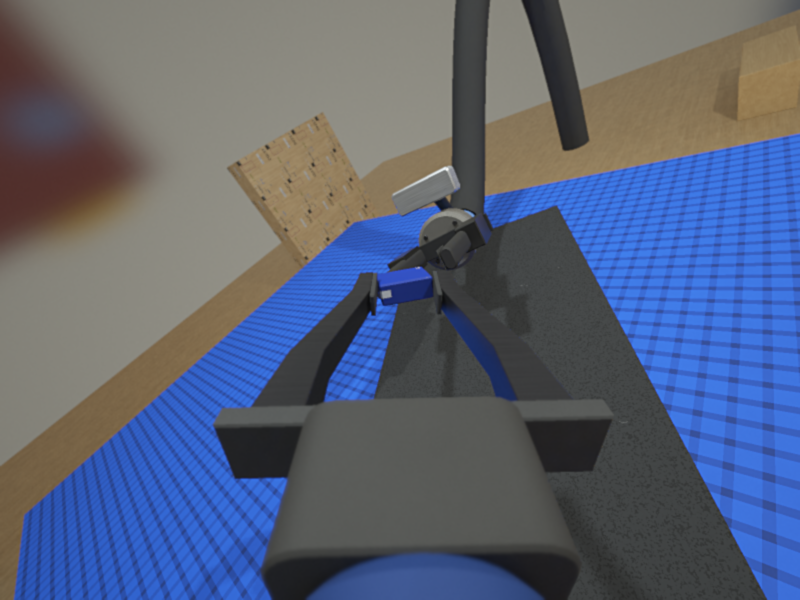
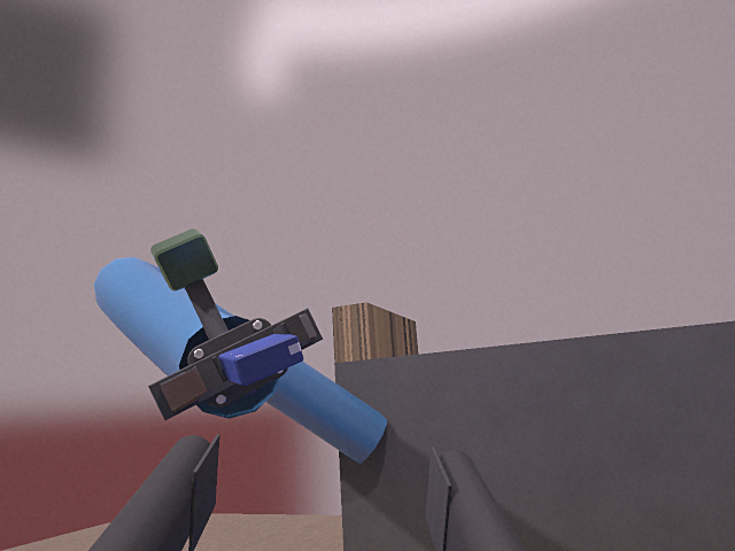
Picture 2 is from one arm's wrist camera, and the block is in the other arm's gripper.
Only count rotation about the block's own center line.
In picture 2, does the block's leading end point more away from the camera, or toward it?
Toward
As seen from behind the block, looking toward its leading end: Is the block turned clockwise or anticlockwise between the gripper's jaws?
Anticlockwise
